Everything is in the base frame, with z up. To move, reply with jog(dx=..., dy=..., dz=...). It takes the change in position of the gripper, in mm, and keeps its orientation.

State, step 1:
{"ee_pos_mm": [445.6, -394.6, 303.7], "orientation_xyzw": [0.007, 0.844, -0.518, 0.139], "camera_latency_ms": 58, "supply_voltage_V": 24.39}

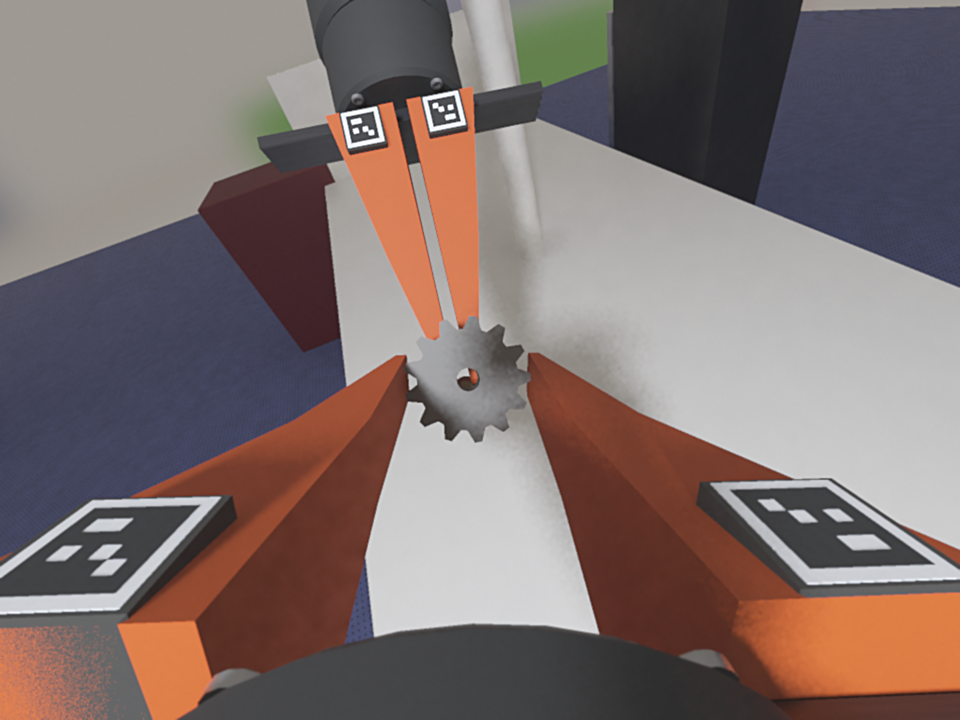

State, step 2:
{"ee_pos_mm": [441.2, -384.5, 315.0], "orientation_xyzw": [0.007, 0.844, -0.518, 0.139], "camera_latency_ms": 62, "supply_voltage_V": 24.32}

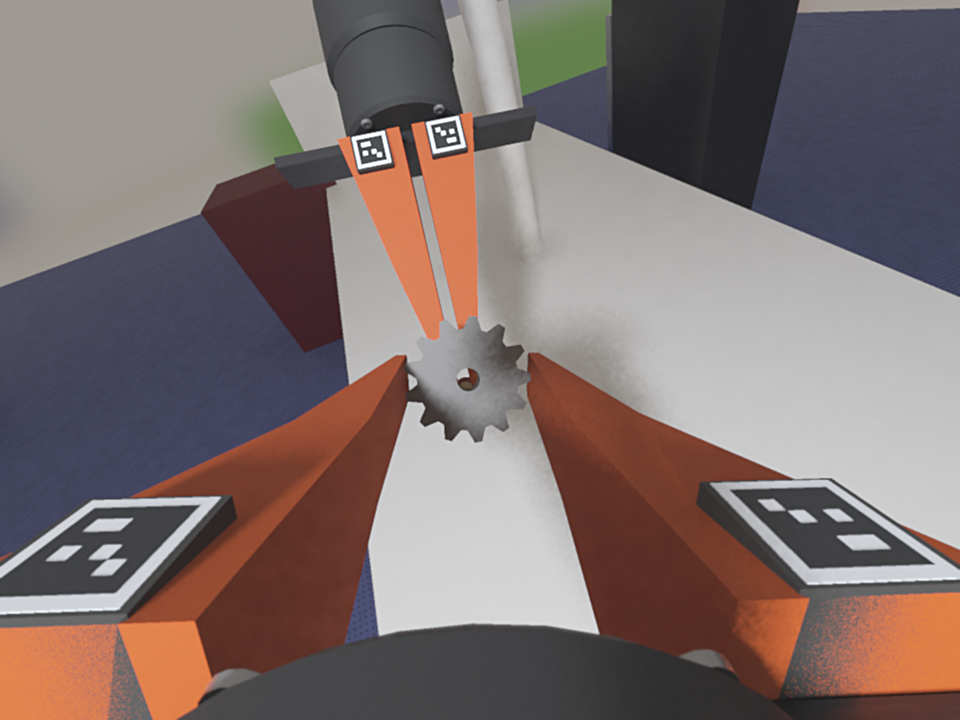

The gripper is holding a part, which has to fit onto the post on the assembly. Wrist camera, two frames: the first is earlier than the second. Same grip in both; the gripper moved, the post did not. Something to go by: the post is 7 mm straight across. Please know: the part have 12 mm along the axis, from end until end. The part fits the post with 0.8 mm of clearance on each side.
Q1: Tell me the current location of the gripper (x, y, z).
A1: [441.2, -384.5, 315.0]
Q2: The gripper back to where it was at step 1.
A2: jog(dx=4.4, dy=-10.1, dz=-11.3)
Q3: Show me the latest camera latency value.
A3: 62 ms
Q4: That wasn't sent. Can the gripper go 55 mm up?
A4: jog(dx=0.0, dy=0.0, dz=55.0)
